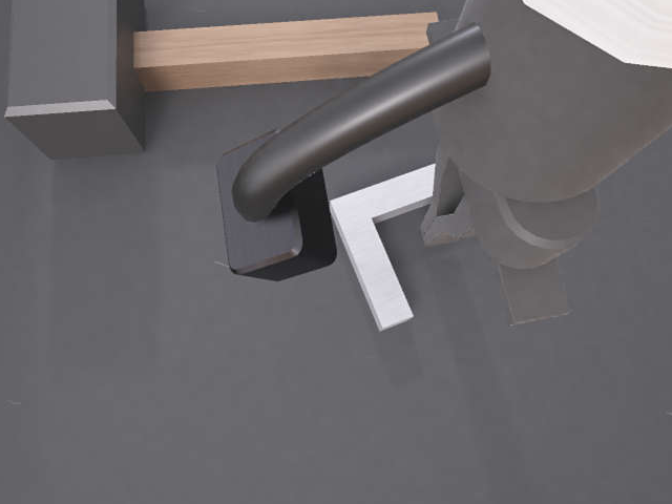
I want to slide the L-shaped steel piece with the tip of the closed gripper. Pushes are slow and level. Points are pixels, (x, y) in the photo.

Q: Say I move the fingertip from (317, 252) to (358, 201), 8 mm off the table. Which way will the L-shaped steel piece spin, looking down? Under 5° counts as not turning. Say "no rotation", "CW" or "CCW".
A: CW
